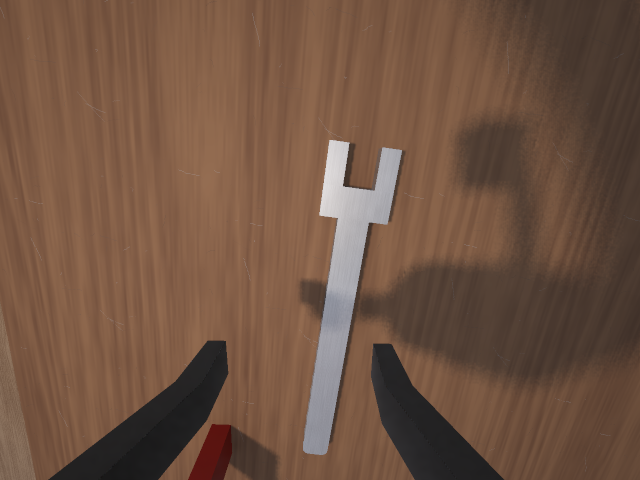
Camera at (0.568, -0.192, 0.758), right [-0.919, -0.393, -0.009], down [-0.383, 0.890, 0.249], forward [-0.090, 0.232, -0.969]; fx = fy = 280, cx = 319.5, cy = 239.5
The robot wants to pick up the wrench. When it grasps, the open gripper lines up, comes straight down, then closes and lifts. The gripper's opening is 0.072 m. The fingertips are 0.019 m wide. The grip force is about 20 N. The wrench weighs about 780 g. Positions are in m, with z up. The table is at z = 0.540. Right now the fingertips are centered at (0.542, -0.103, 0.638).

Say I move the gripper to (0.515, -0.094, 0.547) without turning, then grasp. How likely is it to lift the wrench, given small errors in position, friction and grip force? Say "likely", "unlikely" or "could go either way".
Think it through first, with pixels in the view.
Open fingertips: (291, 306) and (378, 308)
Their height above the table: 0.007 m
Way in: clear.
The fingers overlap it by 0.006 m from their tips.
Width at the pads: 0.024 m
Once gripped, the pads press on it about 5° from head-on.
Weight: about 780 g
Center of mass: (338, 304), 0.002 m horizontally from the middle of where it's gripped
The pads can hold that.
Answer: likely

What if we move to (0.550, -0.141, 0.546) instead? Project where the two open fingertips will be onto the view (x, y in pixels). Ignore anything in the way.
(272, 239) and (364, 241)

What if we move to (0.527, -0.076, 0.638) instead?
(239, 408) and (376, 411)
